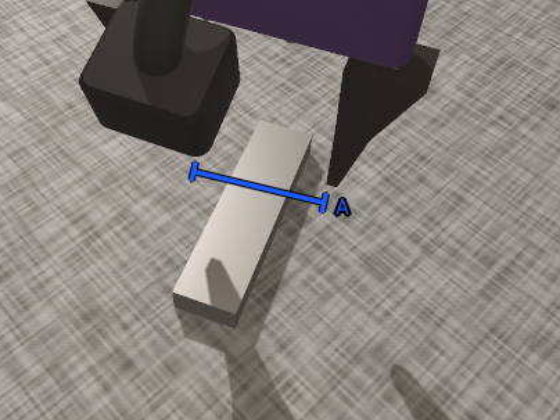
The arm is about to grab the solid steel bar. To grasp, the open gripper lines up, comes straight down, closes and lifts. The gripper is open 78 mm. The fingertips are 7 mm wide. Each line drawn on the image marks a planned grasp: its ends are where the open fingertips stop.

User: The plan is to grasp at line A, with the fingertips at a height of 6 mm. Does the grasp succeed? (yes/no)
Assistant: yes
